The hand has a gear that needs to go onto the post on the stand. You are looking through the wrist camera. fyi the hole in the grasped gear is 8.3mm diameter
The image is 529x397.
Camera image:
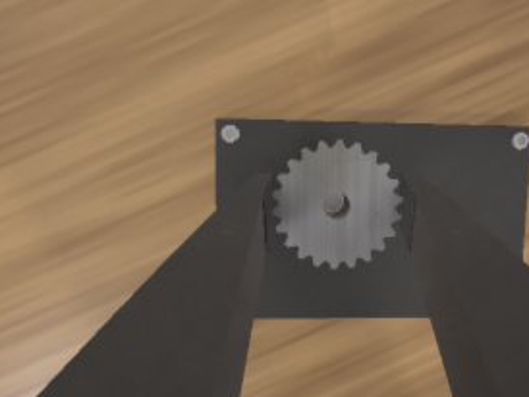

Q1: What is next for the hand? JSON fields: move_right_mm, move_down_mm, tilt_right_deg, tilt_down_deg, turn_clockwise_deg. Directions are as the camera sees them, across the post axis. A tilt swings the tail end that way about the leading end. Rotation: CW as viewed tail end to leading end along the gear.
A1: {"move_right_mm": -0.6, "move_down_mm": 0.6, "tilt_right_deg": 5, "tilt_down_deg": -1, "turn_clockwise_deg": 0}
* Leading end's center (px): (336, 202)
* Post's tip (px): (332, 201)
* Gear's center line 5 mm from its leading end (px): (336, 204)
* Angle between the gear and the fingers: 18°

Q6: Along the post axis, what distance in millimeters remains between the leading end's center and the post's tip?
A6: Can't tell exactly from nearly end-on: roughly 2 to 20 mm. A look from the side would help.
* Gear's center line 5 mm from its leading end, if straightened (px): (338, 204)
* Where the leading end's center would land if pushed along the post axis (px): (334, 199)
